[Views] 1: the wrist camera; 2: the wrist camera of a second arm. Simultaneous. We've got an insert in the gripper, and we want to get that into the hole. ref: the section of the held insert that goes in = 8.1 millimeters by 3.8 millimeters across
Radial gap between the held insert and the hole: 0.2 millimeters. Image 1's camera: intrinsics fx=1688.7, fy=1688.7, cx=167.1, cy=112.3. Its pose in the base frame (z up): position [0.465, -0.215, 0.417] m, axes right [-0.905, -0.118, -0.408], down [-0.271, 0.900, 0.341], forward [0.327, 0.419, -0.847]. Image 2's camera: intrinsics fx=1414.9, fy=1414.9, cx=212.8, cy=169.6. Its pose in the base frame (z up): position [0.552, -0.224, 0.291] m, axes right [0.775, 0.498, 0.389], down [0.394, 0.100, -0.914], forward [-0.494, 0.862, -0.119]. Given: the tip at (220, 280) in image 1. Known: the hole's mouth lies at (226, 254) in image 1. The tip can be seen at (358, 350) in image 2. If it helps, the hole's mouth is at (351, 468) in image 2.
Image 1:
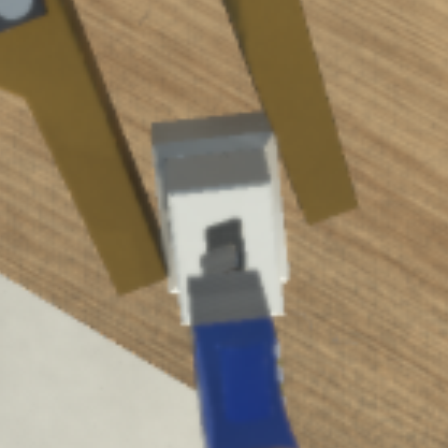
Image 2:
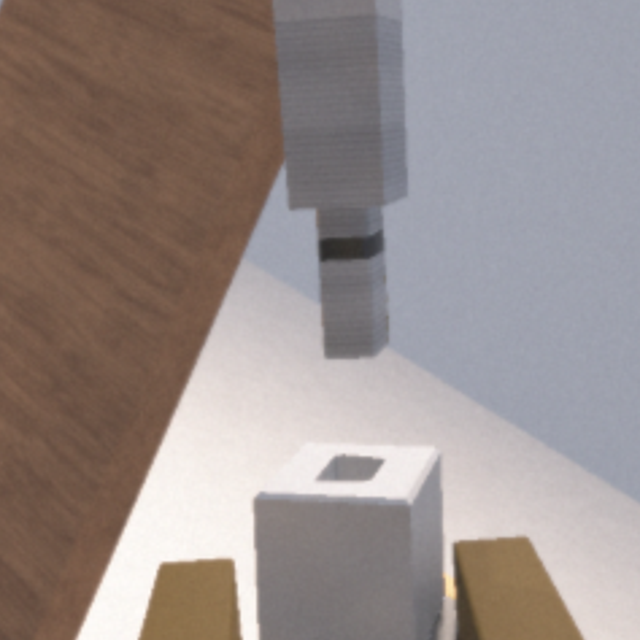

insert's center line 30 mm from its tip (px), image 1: (241, 406)
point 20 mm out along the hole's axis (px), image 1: (235, 327)
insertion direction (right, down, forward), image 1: [-0.01, -0.28, 0.96]
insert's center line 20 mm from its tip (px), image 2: (344, 87)
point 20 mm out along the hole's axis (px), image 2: (343, 209)
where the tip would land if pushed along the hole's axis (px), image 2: (362, 471)
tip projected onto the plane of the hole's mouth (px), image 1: (216, 248)
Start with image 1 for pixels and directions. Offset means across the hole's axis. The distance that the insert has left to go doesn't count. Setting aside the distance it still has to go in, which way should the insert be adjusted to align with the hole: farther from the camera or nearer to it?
Farther
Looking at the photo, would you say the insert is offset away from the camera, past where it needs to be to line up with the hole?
No
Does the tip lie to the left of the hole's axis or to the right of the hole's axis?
left
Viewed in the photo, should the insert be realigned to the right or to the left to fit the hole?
Right
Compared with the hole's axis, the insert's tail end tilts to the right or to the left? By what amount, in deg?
right, 1 deg
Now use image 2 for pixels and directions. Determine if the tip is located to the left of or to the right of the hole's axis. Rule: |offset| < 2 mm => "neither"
neither
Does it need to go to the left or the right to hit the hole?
left
